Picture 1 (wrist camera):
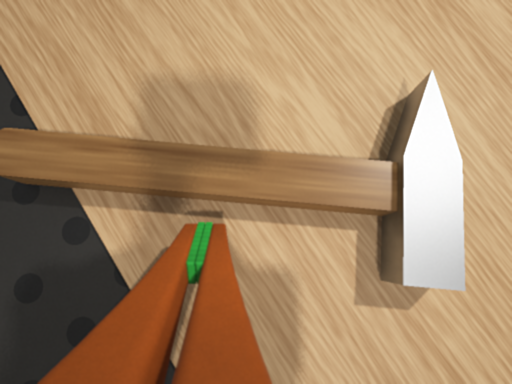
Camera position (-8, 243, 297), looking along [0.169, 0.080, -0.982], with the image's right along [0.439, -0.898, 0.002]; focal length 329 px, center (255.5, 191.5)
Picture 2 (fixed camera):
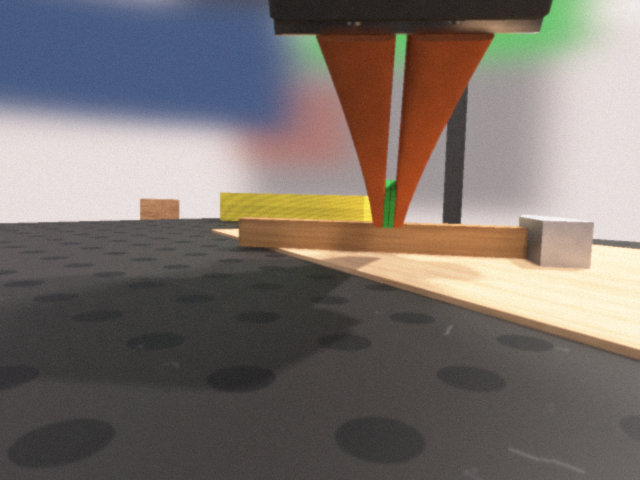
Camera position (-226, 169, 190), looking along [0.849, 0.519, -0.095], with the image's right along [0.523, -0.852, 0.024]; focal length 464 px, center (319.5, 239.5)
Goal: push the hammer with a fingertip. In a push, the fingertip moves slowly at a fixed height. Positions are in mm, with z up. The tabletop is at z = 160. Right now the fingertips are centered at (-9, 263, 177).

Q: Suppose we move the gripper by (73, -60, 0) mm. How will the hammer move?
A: It slides, and turns clockwise by about 65° (seen from above).

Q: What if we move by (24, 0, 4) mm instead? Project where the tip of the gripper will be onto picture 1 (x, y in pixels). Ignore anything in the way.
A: (233, 171)

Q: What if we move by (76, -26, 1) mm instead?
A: (354, 84)

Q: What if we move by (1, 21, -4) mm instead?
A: (160, 206)
